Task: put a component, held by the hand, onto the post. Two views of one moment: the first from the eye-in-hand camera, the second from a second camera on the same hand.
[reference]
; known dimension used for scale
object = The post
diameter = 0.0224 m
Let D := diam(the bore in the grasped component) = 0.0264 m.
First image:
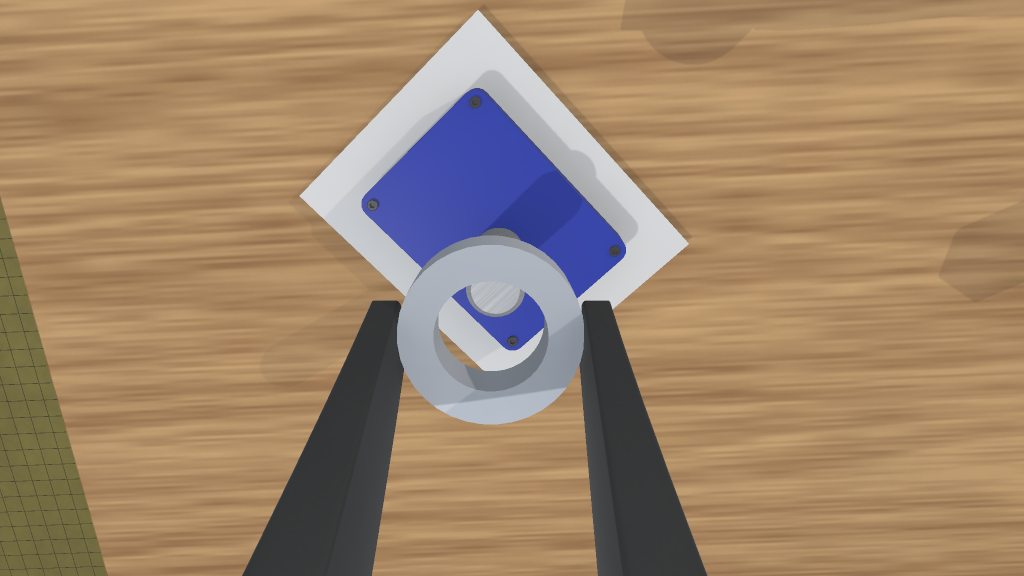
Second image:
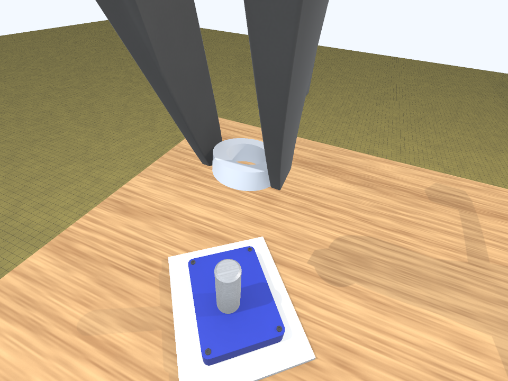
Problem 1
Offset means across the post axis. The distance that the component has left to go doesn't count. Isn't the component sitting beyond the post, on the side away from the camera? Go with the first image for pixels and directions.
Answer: No
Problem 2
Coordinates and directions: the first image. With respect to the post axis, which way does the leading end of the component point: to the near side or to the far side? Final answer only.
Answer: Far side
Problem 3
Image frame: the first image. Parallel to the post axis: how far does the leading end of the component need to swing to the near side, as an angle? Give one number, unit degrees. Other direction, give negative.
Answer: 5
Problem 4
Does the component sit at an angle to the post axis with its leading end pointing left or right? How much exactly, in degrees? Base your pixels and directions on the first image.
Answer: Left, 1 degree
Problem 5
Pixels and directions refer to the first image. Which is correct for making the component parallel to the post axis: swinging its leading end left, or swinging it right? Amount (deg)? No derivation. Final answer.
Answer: Right, 1 degree
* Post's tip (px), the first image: x=495, y=290
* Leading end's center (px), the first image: x=491, y=321
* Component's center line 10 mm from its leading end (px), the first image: x=491, y=332
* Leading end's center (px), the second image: x=245, y=171
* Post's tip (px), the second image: x=227, y=269
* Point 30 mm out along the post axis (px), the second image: x=227, y=246
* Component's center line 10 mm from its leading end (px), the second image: x=246, y=158
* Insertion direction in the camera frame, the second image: [-0.06, 0.76, 0.65]
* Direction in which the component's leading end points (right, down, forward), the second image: [-0.12, 0.79, 0.60]
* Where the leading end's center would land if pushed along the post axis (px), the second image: x=241, y=251
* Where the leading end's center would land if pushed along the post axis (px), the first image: x=499, y=236
